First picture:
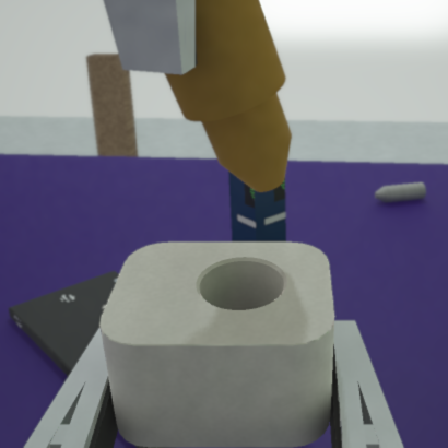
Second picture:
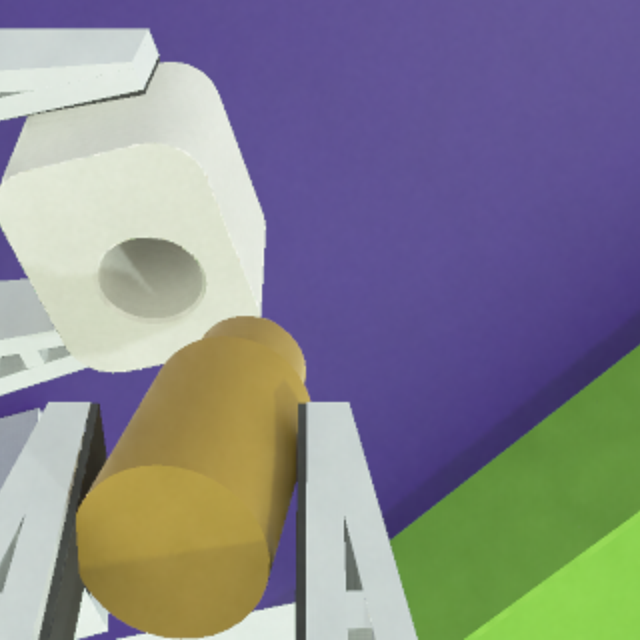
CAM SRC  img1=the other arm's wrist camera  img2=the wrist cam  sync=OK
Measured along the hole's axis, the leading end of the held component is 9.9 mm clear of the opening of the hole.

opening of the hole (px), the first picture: (241, 281)
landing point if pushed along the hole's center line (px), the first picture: (269, 235)
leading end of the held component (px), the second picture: (261, 339)
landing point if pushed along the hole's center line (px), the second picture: (264, 282)
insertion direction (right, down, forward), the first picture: [0.00, 0.90, 0.44]
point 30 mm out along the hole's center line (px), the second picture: (112, 482)
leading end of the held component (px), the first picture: (268, 182)
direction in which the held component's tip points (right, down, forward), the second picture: [0.13, -0.29, 0.95]
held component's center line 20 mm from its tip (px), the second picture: (221, 433)
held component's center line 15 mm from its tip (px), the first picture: (235, 98)
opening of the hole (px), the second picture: (150, 281)
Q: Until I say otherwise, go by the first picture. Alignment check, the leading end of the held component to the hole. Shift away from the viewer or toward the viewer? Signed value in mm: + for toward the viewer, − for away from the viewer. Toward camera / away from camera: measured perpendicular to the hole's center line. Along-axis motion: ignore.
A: 13
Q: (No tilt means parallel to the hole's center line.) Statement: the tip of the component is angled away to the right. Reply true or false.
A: true
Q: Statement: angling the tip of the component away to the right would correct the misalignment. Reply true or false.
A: false
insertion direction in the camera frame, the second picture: [-0.01, -0.55, 0.83]
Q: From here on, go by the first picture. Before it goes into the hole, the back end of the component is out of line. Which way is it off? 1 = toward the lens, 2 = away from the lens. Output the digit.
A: 1
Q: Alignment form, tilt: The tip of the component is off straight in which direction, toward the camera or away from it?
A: The tip is off straight by 3° away from the camera.
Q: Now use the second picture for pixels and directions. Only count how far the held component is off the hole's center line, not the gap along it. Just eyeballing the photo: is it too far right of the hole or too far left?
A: It's too far right.
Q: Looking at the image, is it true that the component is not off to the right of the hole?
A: No
